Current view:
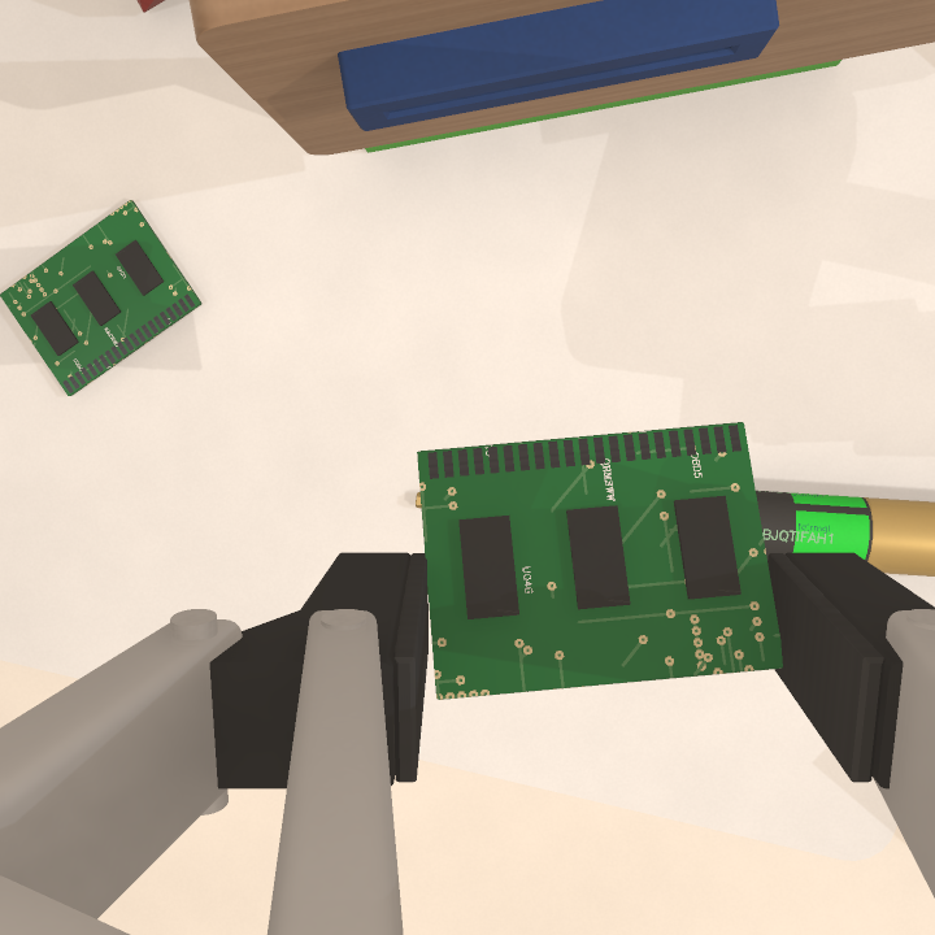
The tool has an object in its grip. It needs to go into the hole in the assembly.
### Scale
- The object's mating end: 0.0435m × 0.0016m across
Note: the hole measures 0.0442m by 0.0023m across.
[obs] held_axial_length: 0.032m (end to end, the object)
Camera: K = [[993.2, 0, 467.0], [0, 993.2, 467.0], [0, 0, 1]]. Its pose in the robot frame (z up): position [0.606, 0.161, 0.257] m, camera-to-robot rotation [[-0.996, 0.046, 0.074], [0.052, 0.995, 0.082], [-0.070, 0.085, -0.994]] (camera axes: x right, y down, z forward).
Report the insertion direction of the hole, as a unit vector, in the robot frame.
[0.11, -0.99, 0.00]
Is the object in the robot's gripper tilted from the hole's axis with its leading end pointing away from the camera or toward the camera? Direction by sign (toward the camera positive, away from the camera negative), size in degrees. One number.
-20
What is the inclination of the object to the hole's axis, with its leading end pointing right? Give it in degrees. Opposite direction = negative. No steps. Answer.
1
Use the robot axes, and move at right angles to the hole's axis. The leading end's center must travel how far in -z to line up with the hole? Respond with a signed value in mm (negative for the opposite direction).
-1.8
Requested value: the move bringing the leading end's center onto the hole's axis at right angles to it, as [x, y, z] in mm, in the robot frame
[-4.2, -0.5, 1.8]
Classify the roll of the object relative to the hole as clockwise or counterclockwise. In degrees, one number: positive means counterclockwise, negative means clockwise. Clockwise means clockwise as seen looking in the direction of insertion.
-5
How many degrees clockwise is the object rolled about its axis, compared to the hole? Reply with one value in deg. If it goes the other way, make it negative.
5
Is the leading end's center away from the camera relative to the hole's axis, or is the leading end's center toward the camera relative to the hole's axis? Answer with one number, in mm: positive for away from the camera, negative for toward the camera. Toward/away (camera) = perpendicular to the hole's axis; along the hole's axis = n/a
1.5
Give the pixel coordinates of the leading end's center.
(579, 437)
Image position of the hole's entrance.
(558, 83)
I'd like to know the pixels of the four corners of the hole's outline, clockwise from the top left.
(388, 112), (734, 47), (731, 53), (390, 117)
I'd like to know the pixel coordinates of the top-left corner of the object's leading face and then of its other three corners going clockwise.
(419, 450), (741, 421), (738, 425), (419, 453)
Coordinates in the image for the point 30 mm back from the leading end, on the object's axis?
(608, 666)
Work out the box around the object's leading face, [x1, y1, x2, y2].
[419, 421, 741, 453]
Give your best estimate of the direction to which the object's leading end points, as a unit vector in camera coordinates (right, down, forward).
[-0.09, -0.96, 0.26]
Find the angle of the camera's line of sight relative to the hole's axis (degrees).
74 deg
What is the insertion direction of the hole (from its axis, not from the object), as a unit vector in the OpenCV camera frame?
[-0.16, -0.98, -0.07]
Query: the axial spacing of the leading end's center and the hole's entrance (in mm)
45.4 mm
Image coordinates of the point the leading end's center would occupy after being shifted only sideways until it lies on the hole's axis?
(612, 433)
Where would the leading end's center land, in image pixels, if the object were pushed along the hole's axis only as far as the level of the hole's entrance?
(526, 93)
